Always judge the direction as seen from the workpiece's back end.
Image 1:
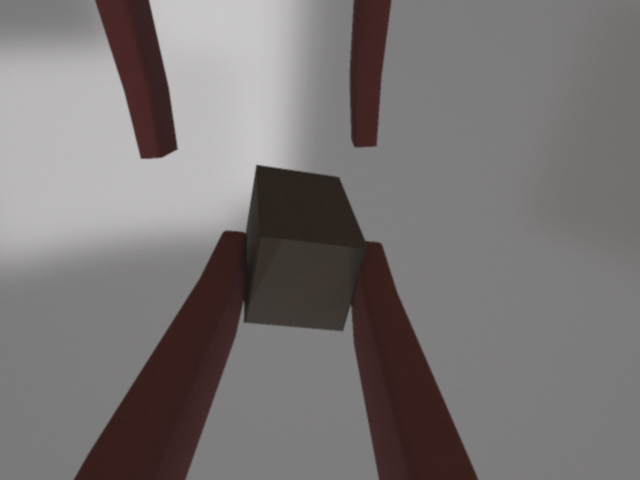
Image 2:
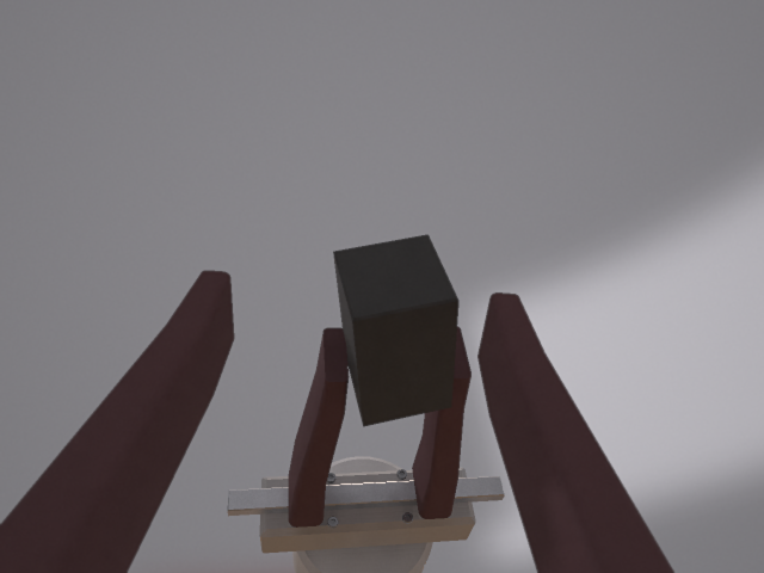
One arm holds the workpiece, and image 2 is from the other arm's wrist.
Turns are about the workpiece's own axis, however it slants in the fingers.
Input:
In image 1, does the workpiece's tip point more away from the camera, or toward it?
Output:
away
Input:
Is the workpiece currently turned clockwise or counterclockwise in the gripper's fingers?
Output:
clockwise
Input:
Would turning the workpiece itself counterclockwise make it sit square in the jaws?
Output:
yes
